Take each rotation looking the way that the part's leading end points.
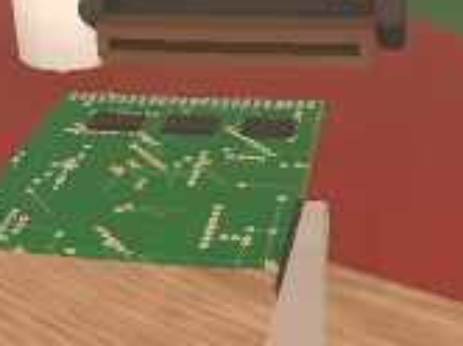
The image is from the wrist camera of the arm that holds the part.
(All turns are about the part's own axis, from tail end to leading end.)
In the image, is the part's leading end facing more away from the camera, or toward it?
away
